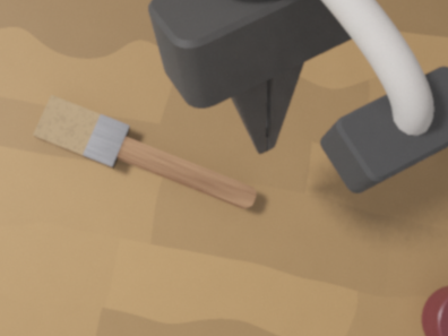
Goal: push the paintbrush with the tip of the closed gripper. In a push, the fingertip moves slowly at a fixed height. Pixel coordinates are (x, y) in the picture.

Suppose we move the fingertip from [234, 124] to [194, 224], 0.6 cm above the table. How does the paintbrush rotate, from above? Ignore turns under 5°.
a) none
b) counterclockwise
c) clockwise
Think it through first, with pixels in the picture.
In the picture, it goes mostly down.
The center of mass is at [129, 151].
The push's line passes right of the center of mass.
Pushing down, right of the center of mass, turns it clockwise.
Answer: c
